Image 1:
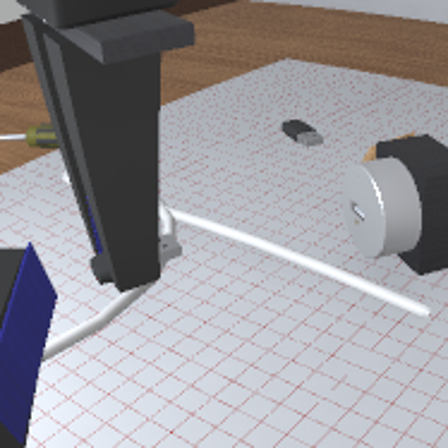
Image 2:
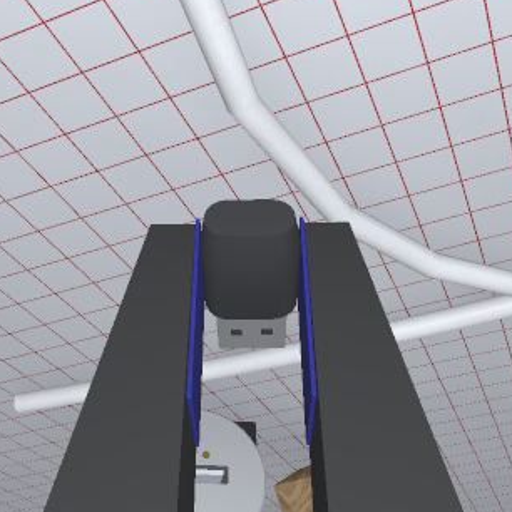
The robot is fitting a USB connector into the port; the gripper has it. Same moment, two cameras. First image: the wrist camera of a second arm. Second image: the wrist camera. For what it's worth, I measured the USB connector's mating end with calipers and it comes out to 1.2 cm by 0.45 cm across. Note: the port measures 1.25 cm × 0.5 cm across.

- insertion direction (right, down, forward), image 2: [-0.17, 0.60, 0.78]
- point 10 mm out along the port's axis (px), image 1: (335, 215)
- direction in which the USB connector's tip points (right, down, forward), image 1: [0.83, -0.32, 0.47]
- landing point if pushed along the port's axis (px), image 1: (357, 205)
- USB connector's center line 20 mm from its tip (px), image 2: (250, 272)
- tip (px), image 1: (176, 243)
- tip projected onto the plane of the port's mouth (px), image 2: (205, 484)
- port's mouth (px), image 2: (205, 474)
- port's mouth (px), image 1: (357, 210)
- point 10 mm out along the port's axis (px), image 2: (209, 460)
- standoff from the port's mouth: 77.6 mm
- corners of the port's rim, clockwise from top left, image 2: (182, 464), (228, 465), (228, 484), (181, 483)
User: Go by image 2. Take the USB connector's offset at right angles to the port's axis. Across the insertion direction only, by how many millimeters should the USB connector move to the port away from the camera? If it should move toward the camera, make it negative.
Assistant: +2.5 mm
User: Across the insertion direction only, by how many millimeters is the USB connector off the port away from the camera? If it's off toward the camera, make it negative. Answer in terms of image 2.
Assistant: -2.5 mm
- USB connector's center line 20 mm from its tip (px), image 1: (128, 260)
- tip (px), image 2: (251, 338)
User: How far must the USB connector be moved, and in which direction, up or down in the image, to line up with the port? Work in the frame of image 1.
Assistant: 2.2 mm down
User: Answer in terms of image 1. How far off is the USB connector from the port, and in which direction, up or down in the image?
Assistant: 2.2 mm up
